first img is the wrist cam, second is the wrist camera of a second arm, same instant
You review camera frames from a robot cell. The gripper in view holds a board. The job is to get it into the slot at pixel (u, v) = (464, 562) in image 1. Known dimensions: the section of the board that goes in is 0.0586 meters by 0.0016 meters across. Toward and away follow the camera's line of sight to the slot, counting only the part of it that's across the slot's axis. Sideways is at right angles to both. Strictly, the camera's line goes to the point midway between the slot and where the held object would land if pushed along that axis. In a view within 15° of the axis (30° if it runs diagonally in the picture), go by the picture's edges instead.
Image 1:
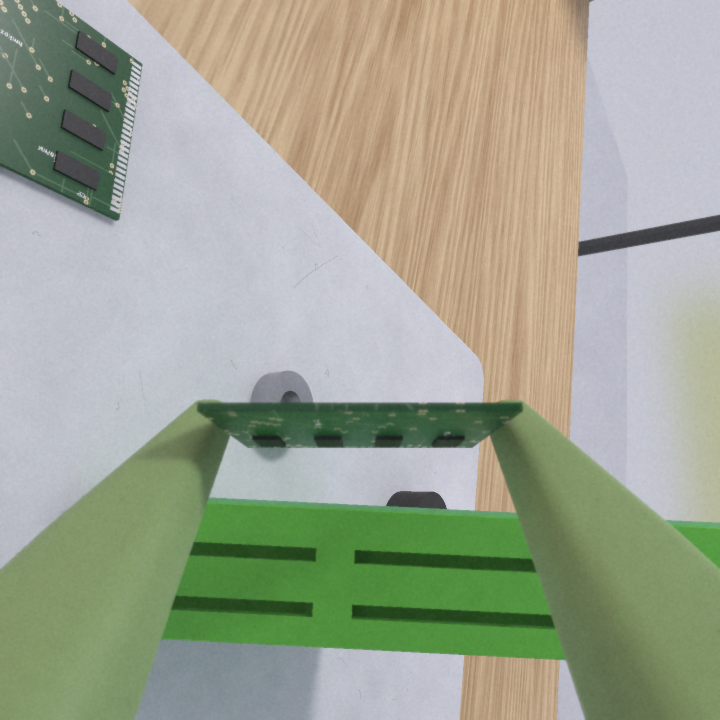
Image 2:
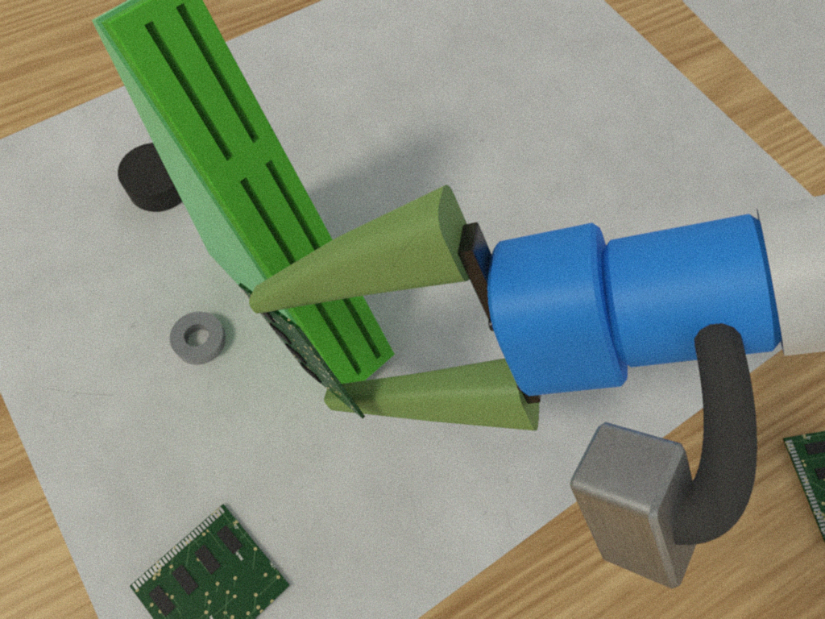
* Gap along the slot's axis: 0.0169 m
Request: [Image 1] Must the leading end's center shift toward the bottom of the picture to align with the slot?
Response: Yes
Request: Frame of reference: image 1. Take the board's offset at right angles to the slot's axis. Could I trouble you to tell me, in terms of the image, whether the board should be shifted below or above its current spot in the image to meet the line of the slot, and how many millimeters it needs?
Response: Below, 30.2 mm
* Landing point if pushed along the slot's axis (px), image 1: (360, 452)
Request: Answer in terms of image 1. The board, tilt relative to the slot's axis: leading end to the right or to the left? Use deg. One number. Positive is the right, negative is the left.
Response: 0.0
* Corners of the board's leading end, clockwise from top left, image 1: (251, 442), (468, 442), (468, 448), (251, 448)
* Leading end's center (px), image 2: (273, 327)
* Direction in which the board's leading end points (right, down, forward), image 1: [0.00, 0.25, 0.97]
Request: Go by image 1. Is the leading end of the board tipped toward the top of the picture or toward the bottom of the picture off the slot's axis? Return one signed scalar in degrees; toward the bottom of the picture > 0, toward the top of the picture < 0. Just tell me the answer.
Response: 0.0
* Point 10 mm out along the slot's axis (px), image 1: (470, 564)
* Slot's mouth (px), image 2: (275, 232)
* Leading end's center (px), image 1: (360, 445)
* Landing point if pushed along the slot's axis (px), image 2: (258, 315)
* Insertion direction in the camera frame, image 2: [-0.59, -0.33, 0.73]
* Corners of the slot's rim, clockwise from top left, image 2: (239, 181), (246, 177), (306, 278), (301, 282)
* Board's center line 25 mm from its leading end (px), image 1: (360, 431)
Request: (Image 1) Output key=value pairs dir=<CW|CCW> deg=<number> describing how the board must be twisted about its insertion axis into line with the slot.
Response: dir=CW deg=2.8
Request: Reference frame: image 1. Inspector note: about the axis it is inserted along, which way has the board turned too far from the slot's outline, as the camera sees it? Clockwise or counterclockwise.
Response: counterclockwise
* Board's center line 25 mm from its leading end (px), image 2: (298, 347)
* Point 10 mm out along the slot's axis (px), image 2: (284, 238)
